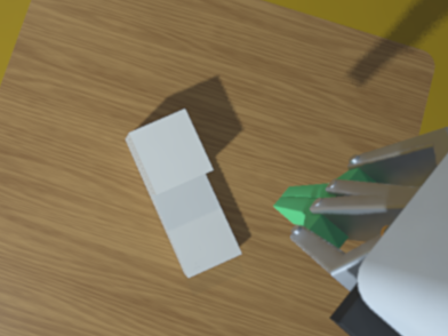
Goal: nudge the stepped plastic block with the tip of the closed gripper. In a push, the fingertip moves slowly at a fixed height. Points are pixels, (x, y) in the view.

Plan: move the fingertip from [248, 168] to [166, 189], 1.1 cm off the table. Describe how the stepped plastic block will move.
It slides, and turns clockwise by about 25° (seen from above).
